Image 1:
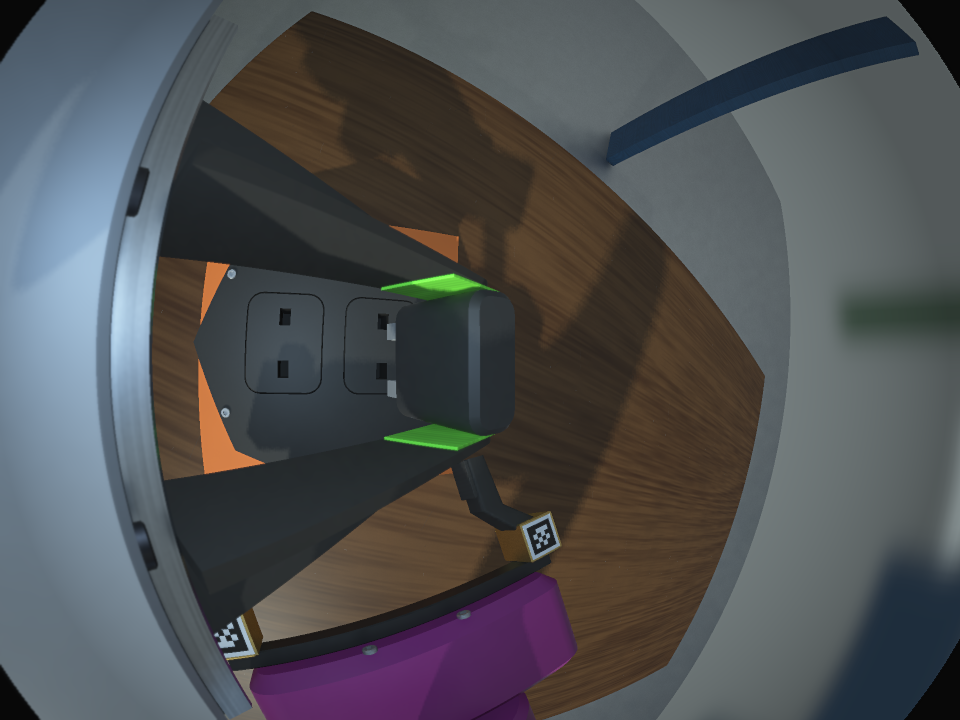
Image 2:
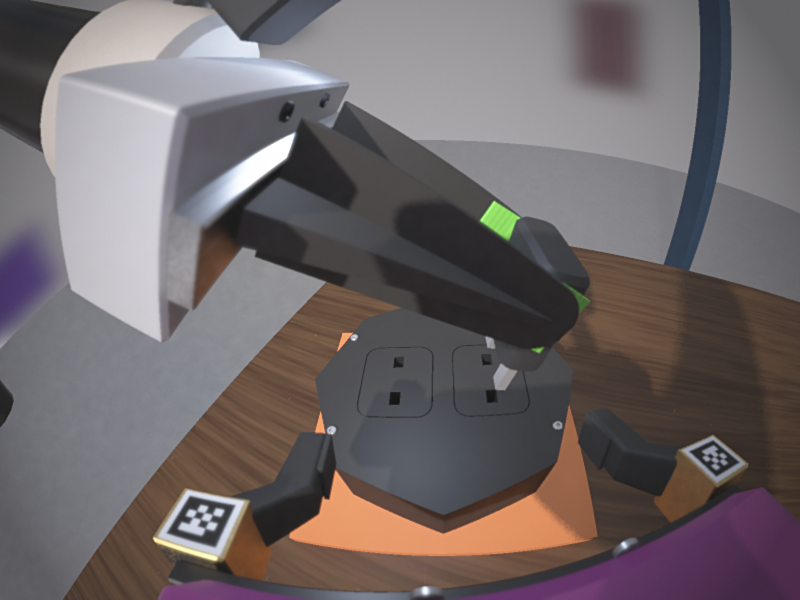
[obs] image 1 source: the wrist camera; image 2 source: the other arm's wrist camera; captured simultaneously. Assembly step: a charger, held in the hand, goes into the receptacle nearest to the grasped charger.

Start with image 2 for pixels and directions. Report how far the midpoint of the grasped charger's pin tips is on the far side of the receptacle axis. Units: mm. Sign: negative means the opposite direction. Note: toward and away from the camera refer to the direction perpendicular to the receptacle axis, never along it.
-6

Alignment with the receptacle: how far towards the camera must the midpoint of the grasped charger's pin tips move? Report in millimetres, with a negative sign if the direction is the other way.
-6

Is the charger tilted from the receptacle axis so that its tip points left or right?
left

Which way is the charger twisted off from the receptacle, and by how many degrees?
Counterclockwise, 2°

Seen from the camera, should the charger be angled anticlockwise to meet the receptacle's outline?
No
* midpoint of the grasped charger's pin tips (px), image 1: [390, 360]
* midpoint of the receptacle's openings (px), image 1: [382, 346]
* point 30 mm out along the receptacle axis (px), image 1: [399, 342]
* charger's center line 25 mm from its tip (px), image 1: [426, 361]
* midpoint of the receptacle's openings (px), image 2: [489, 377]
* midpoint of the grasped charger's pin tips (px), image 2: [494, 363]
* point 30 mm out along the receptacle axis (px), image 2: [494, 331]
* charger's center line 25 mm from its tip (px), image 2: [517, 320]
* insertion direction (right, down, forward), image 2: [0.12, 0.79, 0.61]
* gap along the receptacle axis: 17 mm
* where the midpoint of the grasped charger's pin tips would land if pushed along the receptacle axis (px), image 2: [490, 387]
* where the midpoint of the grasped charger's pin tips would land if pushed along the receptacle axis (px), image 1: [381, 360]

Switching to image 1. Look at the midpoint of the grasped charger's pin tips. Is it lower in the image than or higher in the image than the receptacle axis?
lower

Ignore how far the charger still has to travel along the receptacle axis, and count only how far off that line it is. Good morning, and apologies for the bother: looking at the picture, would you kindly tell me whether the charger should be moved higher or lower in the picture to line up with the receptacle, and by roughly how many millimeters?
Higher, by 6 mm

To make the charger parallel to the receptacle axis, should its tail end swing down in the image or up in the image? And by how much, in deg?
1° up
